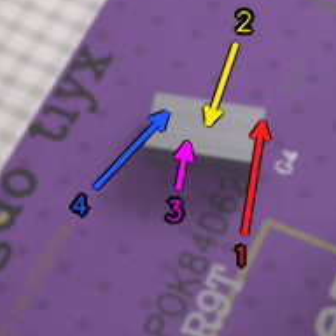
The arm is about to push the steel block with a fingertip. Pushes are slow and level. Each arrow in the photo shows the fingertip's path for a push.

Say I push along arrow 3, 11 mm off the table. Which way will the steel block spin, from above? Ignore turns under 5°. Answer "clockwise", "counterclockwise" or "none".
clockwise
